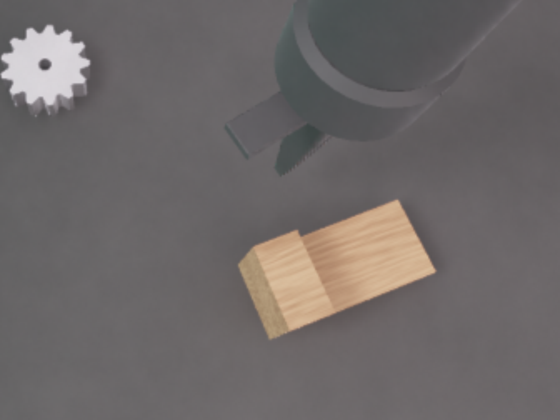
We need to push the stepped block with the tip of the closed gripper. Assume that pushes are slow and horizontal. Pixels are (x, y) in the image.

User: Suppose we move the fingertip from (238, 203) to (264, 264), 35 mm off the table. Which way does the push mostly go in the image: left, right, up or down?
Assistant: down

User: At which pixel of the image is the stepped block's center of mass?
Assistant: (319, 273)

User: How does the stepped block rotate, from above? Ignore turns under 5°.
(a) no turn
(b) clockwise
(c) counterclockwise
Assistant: c
